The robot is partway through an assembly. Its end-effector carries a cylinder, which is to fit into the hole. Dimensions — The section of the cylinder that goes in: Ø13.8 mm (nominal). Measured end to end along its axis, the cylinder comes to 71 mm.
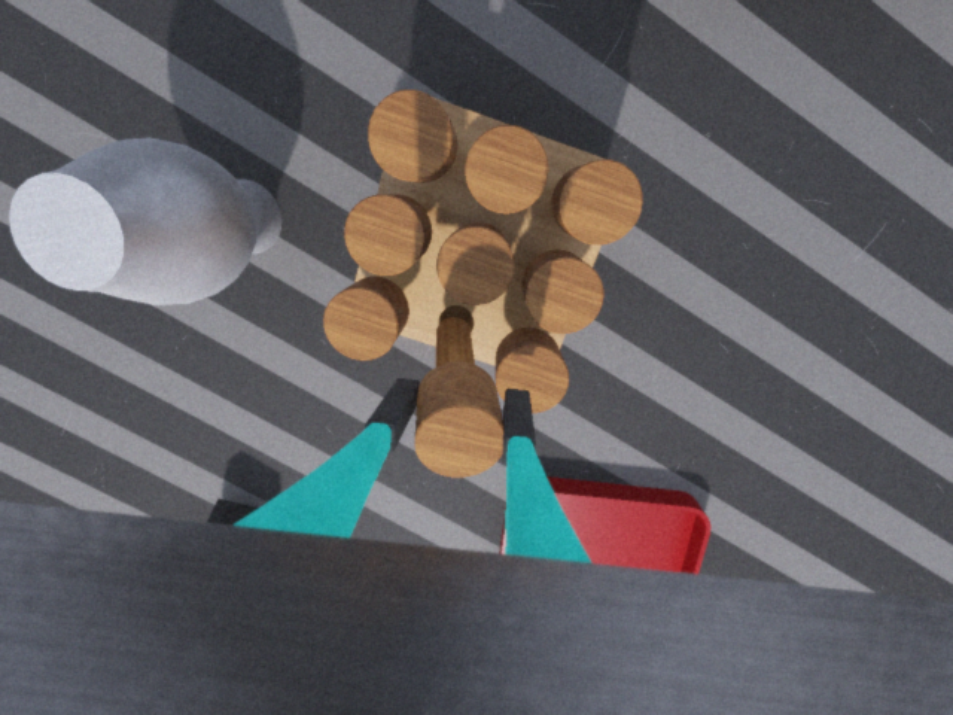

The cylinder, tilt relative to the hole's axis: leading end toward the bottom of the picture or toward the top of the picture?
up
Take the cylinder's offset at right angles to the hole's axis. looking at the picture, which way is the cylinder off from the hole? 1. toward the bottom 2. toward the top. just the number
1
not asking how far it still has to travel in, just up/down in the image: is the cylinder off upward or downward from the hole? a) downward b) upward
a
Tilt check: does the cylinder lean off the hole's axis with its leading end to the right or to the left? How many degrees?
left, 6°
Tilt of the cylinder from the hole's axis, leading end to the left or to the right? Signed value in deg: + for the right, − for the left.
-6
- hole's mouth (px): [456, 322]
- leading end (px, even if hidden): [453, 332]
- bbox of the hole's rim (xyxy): [438, 305, 474, 340]
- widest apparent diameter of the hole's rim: 36 px
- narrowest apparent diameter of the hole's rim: 35 px
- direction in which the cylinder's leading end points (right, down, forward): [-0.07, -0.48, 0.88]
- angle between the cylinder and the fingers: 15°
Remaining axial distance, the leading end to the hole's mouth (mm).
Can't tell exactly when looking along the axis: roughly 3 to 25 mm. A look from the side would settle it.
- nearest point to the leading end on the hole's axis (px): [454, 329]
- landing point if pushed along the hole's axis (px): [455, 325]
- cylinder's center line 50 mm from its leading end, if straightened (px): [440, 375]
